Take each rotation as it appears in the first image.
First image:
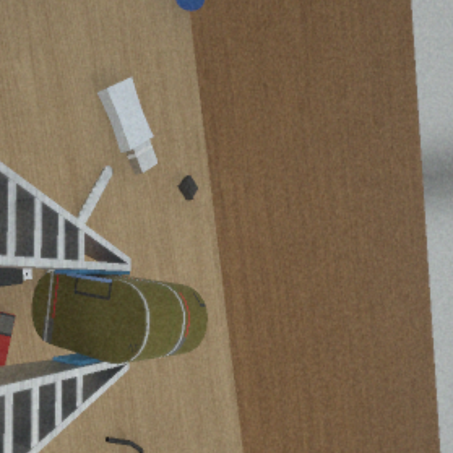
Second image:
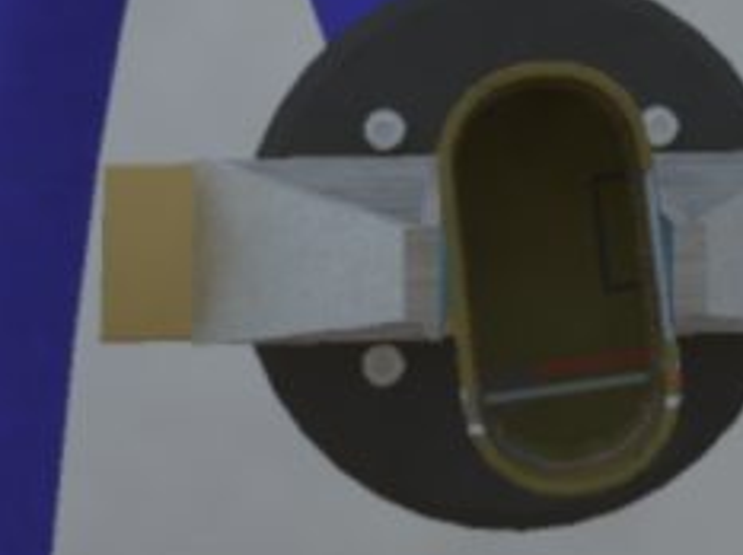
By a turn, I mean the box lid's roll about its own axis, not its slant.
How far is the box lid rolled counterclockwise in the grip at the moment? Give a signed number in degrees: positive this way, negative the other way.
-6
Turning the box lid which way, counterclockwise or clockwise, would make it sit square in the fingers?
counterclockwise
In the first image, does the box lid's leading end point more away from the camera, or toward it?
away
